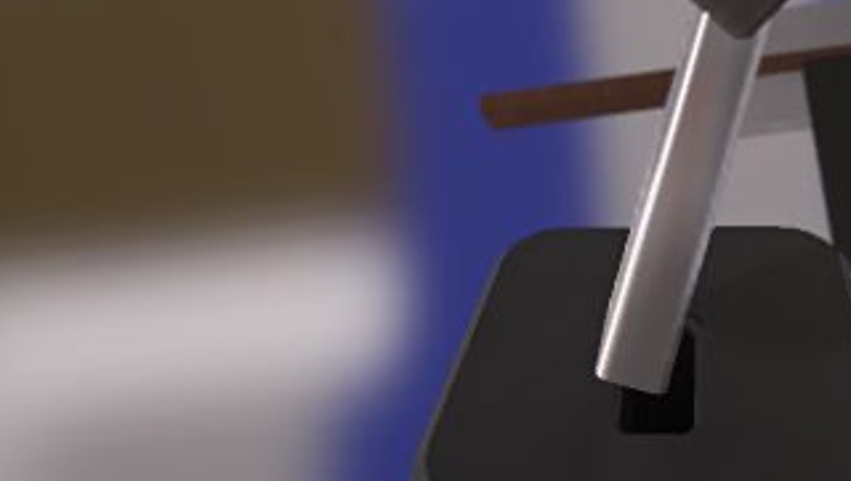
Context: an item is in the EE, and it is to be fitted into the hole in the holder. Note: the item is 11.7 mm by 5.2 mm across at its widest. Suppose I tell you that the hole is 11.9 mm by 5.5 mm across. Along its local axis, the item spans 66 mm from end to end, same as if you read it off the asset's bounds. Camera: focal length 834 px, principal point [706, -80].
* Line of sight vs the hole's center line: 51 degrees
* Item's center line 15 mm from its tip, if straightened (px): [630, 166]
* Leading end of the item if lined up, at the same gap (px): [659, 343]
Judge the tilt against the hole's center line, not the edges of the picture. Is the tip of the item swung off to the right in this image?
No.
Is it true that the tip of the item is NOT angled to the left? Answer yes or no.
no
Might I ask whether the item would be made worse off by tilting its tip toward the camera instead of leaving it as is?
Yes
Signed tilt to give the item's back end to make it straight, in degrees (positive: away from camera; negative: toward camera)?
-12°
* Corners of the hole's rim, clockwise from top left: [631, 316], [695, 316], [693, 427], [616, 427]
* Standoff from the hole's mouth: 2.1 mm
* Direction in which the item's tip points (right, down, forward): [-0.28, 0.96, -0.04]
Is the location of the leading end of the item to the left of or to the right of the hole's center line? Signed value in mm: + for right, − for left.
-1.9
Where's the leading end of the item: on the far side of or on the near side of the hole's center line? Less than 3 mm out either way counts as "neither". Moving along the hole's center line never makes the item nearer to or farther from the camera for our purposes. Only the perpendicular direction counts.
neither
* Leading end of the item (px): [634, 347]
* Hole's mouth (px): [659, 366]
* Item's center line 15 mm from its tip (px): [689, 157]
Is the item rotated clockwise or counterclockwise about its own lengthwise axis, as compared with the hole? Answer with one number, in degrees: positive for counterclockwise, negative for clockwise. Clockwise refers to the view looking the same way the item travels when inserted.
0
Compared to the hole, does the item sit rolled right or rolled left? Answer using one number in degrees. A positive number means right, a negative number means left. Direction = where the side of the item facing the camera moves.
0
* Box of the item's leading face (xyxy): [594, 305, 668, 397]
